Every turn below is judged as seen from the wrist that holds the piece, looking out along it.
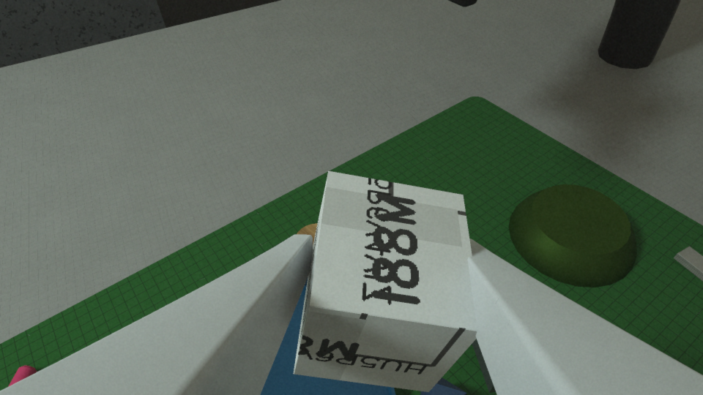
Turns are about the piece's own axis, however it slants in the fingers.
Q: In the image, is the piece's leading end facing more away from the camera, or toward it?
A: Away
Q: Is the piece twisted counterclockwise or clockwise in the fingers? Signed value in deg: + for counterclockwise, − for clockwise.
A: -12.7
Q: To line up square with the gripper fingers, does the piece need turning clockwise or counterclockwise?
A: Counterclockwise
